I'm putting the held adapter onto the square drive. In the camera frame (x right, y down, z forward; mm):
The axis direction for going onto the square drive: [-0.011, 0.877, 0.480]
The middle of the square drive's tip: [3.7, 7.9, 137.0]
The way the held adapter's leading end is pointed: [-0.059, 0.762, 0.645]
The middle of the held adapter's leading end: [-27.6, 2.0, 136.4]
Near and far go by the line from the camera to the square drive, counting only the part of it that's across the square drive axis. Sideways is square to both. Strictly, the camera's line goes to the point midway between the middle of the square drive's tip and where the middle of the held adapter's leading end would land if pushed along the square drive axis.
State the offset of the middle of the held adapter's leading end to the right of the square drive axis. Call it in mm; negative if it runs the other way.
-31
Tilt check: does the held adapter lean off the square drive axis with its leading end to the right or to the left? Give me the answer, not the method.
Left
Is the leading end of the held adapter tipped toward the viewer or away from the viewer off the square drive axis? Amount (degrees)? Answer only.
11.8° away
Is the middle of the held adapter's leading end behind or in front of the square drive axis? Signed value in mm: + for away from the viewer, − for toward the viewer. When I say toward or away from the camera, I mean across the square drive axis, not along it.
5
